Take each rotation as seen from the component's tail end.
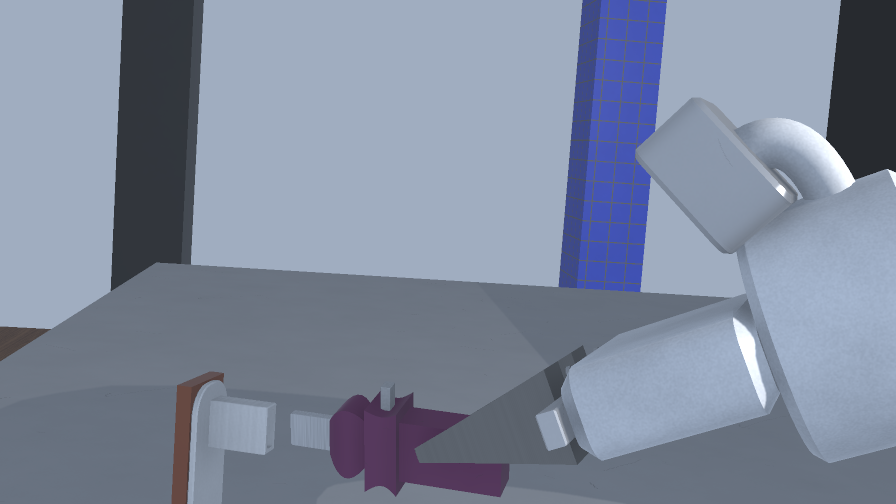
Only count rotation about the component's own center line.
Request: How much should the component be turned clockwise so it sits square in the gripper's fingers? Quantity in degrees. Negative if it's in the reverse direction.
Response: 12
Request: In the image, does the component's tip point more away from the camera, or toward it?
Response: away
